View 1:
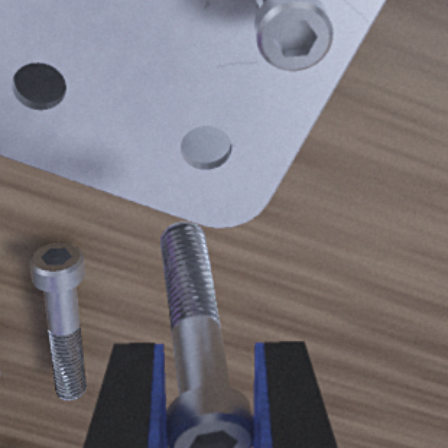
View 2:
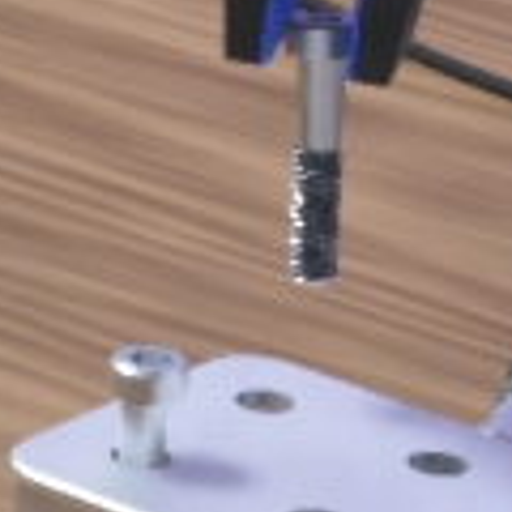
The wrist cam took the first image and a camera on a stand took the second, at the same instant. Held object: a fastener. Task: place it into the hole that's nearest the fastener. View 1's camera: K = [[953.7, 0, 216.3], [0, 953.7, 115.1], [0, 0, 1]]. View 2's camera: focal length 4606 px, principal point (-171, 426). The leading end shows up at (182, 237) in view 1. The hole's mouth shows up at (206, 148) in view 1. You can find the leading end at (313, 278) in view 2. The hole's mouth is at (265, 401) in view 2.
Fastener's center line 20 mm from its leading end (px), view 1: (200, 357)
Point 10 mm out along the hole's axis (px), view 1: (208, 187)
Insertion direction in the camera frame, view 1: [-0.04, -0.49, 0.87]
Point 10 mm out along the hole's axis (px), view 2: (273, 324)
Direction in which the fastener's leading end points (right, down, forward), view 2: [-0.01, 0.96, 0.27]
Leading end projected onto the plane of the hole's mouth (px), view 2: (301, 393)
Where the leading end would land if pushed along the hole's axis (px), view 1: (181, 174)
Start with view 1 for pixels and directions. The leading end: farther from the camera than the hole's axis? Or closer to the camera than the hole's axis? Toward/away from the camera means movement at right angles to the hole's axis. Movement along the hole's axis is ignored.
Farther
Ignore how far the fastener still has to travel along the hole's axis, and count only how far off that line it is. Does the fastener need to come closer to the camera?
Yes.
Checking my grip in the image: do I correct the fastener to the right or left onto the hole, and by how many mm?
Right, 4 mm
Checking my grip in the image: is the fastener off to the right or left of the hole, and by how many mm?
Left, 4 mm
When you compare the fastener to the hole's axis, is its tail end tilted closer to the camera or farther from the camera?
Farther
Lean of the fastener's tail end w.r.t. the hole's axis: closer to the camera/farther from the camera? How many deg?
6 degrees farther
